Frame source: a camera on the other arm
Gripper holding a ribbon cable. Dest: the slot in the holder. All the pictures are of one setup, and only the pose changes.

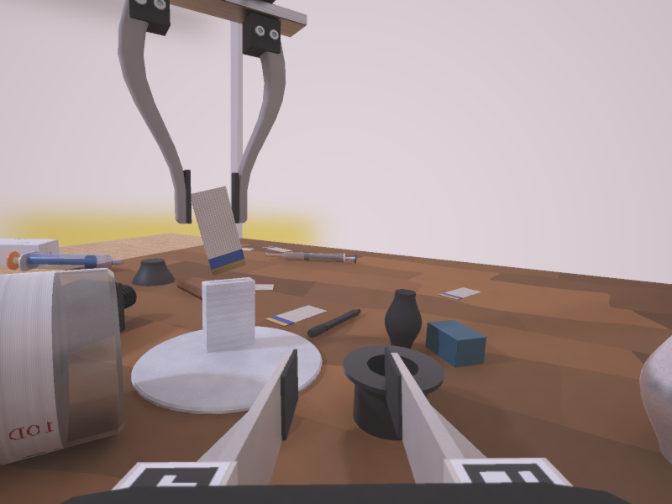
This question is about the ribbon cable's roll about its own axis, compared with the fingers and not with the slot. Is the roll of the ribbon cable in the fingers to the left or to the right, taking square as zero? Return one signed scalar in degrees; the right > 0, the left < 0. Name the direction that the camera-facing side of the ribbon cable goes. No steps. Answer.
0
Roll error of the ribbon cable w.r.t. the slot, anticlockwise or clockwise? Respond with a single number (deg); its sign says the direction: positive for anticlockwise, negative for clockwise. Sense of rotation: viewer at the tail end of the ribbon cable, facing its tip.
0
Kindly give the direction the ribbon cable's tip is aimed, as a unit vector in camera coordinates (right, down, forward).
[0.17, 0.94, 0.30]

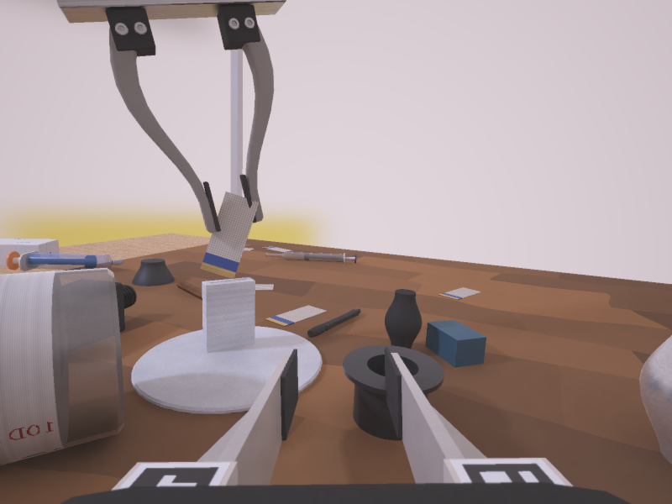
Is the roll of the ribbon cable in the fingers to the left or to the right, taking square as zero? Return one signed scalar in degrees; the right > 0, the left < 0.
-21
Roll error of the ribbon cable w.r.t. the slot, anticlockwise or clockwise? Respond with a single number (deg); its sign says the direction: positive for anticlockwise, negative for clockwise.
-30
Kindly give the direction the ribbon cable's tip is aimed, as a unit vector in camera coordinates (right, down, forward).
[-0.31, 0.95, -0.01]

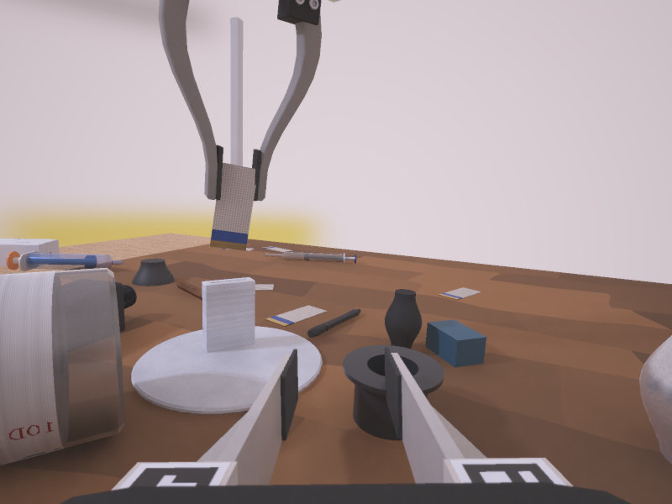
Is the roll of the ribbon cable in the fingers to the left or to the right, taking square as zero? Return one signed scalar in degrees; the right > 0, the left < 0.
-14
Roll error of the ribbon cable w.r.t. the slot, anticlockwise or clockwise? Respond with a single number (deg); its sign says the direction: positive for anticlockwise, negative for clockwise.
-13
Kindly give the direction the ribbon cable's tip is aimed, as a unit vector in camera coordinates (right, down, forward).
[-0.19, 0.97, 0.18]

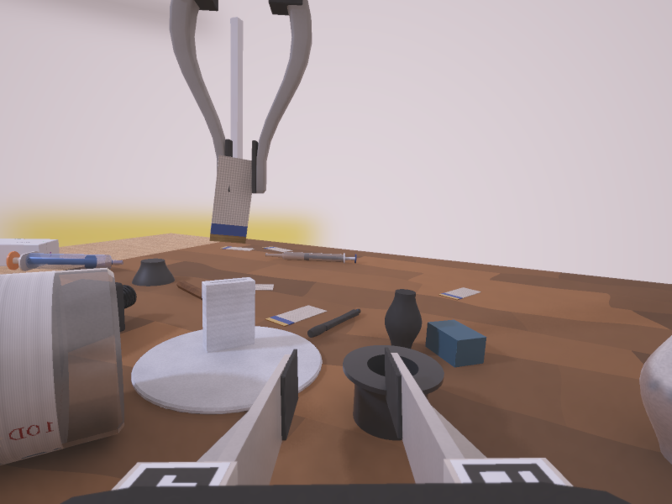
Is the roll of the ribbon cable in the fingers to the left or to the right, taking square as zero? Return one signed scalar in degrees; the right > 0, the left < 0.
24
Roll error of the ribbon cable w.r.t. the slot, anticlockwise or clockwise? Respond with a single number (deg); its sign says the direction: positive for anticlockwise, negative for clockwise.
-7
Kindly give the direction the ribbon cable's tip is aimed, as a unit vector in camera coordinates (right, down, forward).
[-0.18, 0.96, 0.21]

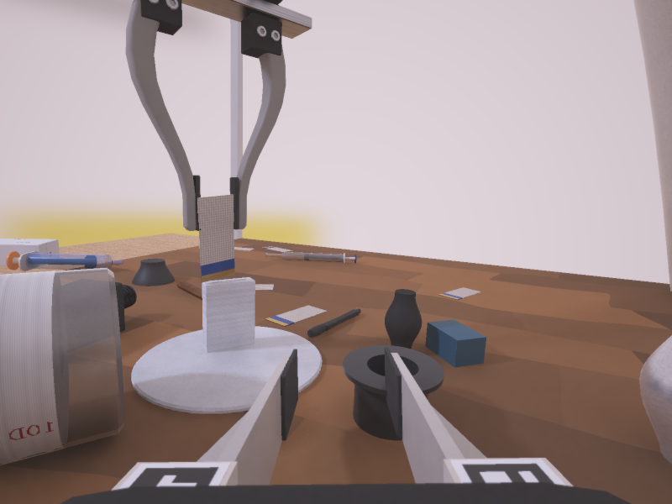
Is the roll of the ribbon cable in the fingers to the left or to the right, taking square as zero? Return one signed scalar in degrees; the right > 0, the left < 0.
7
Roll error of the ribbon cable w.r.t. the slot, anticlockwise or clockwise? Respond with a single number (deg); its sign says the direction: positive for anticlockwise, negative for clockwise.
12
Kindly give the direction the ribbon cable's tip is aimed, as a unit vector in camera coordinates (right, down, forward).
[-0.08, 0.94, 0.35]

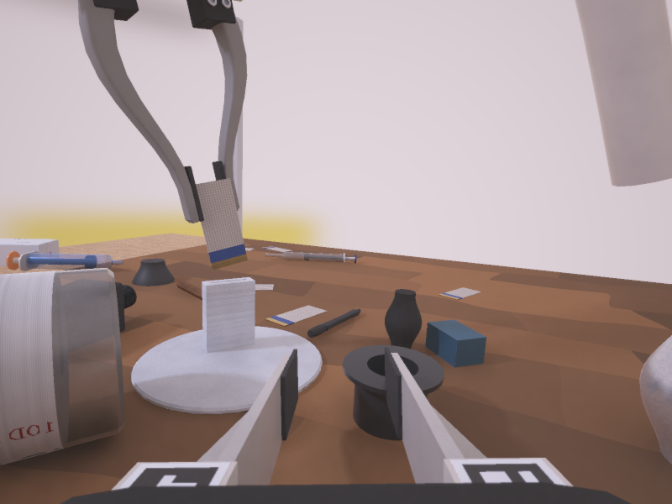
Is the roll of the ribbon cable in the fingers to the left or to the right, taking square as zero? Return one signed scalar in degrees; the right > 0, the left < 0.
-18
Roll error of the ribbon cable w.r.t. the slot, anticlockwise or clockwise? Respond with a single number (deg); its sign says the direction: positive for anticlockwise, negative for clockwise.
-3
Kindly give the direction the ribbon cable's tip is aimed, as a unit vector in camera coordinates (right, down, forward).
[0.14, 0.95, 0.29]

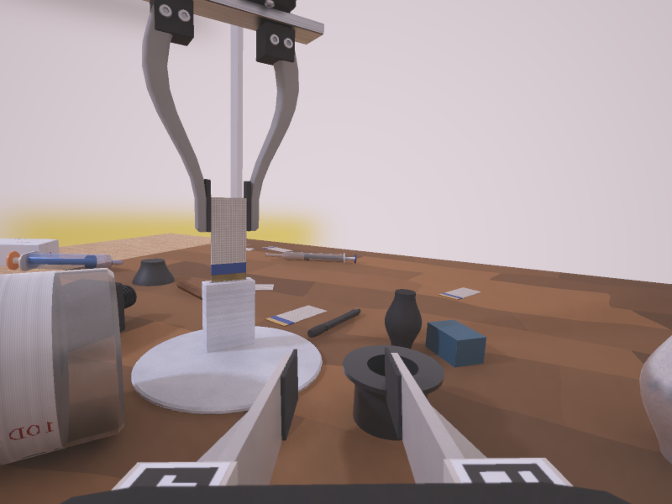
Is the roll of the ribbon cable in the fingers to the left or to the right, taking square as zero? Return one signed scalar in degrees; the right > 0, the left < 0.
0
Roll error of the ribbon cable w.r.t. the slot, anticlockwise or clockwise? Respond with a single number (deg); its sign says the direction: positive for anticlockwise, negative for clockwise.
0
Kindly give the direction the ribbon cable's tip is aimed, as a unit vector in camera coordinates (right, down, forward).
[-0.04, 0.98, 0.17]

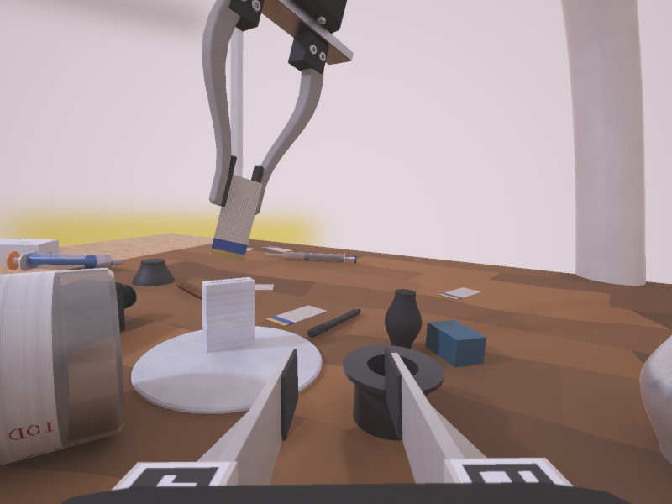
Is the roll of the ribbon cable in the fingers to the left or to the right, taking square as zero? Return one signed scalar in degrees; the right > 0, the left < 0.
-15
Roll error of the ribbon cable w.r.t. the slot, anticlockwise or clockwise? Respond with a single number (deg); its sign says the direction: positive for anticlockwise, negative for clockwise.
-1
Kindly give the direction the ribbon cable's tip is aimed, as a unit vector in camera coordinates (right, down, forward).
[-0.24, 0.97, 0.03]
